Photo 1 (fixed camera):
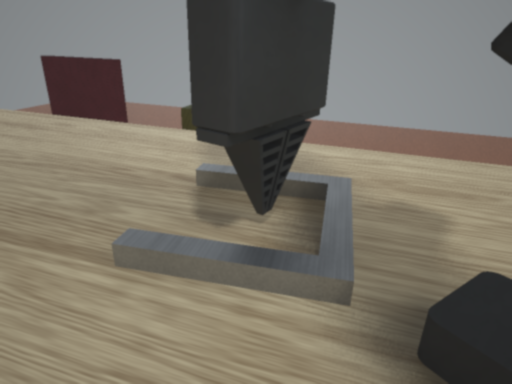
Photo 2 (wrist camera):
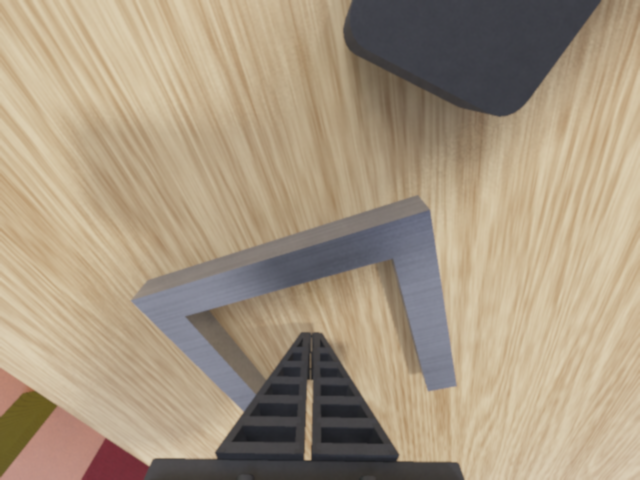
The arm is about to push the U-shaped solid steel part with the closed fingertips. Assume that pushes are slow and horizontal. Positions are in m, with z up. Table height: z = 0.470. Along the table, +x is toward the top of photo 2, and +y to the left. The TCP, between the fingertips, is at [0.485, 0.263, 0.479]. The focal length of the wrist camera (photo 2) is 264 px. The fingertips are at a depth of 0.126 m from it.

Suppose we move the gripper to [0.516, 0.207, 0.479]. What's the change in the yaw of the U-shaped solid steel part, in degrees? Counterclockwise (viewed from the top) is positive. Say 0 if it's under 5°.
0

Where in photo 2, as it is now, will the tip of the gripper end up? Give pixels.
[443, 284]

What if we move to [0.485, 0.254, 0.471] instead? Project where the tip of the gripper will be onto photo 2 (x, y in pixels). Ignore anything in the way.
[329, 323]

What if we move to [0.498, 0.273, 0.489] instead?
[285, 334]

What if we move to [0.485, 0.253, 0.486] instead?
[332, 348]
